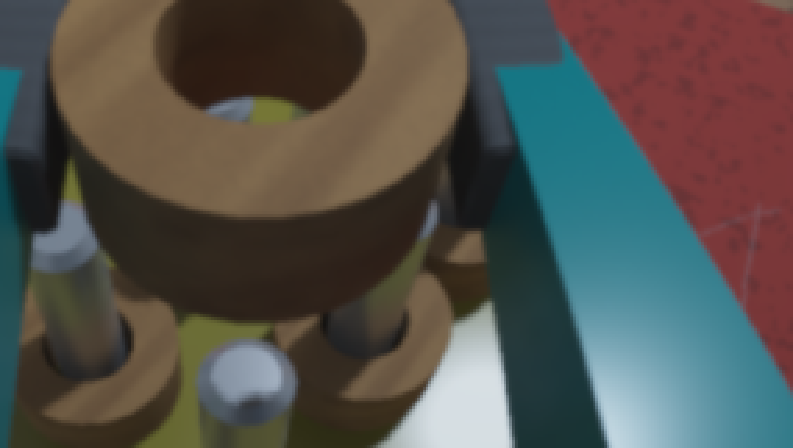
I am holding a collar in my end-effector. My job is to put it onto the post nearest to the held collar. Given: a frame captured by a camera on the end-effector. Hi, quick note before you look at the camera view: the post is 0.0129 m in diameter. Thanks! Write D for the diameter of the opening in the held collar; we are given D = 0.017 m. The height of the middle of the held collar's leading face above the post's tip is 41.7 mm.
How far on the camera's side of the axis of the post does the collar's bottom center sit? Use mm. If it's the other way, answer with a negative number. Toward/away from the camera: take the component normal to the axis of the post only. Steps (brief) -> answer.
Bottom at (257, 166), post at (246, 376)
Gap along the axis ≈ 41.7 mm
Pushed straight on, it lands at (247, 353)
Its miss has a component of 23.2 px further from the camera
Scale that way ≈ 6.77 px/mm
Offset = 23.2 / 6.77 = 3.4 mm
=> -3.4
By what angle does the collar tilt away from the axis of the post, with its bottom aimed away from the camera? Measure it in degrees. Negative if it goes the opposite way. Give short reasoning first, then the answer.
If it were straight, the collar would be seen about 37° from end-on
It's seen about 36° from end-on
Its back end leans 37 - 36 = 1° nearer to the camera, so its bottom points further from the camera
=> 1
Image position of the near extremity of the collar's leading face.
(248, 325)
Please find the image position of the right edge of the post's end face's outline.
(281, 377)
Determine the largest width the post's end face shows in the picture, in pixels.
69
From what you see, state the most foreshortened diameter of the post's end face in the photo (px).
60
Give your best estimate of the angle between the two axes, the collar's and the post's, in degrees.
1
